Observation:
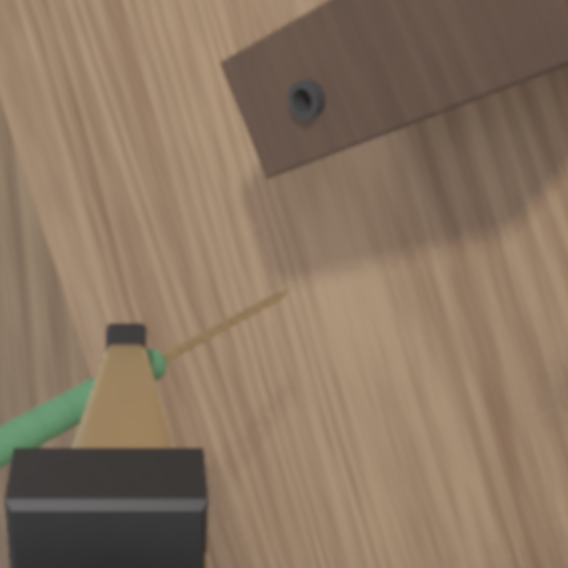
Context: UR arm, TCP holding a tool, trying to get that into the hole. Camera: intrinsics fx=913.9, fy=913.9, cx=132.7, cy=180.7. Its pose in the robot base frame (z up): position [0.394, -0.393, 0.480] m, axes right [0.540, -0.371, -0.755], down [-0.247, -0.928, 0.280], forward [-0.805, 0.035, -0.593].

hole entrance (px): (302, 100)
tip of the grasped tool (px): (287, 291)
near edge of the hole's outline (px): (310, 95)
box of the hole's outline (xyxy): [292, 88, 311, 112]
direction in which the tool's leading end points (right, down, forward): [0.74, -0.27, 0.62]
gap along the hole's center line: 1.3 mm
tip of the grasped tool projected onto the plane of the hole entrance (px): (291, 289)
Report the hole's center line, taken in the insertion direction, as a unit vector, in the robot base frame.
[0.00, 0.00, -1.00]
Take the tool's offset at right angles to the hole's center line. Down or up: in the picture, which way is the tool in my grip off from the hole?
down
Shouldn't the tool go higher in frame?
Yes
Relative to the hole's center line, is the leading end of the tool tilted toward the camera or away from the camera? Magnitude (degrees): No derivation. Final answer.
away, 2.1 degrees
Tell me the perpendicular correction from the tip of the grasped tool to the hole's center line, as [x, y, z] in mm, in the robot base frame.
[23.8, 37.1, 0.0]
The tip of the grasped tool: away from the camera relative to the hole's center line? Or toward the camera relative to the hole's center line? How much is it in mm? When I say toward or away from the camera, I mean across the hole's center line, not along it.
away, 26.3 mm
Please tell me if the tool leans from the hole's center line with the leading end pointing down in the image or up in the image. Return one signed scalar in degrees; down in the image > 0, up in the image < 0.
0.1
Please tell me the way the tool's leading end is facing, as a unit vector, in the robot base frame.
[-0.04, 0.00, -1.00]
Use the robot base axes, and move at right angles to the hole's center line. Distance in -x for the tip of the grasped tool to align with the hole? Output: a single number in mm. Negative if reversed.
-23.8
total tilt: 2.1 degrees
